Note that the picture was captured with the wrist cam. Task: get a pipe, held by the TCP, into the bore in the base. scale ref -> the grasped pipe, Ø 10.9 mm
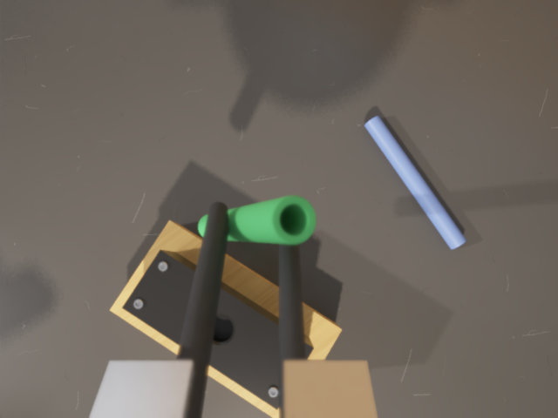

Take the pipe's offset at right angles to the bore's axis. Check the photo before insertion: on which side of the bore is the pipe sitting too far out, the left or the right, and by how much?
The left, 3 mm
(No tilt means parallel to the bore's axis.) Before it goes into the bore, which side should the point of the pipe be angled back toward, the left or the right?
It should be angled back toward the right.
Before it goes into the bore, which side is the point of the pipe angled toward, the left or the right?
It's angled toward the left.
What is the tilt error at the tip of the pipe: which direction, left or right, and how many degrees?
Left, 20°
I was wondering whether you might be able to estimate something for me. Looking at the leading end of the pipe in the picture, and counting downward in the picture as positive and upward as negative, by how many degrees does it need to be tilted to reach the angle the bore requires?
+4°
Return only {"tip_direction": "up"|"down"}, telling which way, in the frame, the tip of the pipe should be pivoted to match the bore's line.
{"tip_direction": "down"}
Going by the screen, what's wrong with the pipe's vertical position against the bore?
It's high
